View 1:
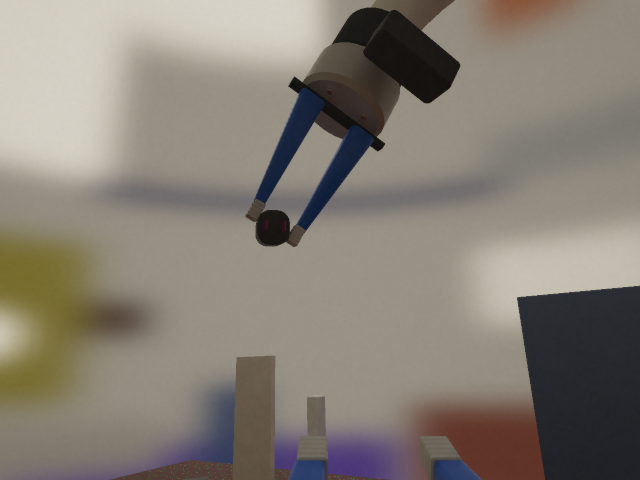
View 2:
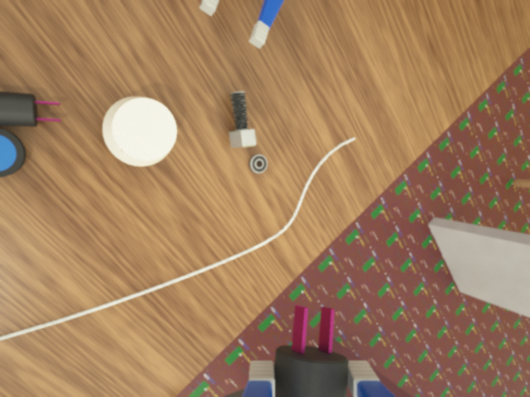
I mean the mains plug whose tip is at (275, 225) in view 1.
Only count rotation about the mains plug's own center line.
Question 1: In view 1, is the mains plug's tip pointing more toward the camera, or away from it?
Toward
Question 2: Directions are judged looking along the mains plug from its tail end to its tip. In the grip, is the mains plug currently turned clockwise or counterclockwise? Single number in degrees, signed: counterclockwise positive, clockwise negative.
-30
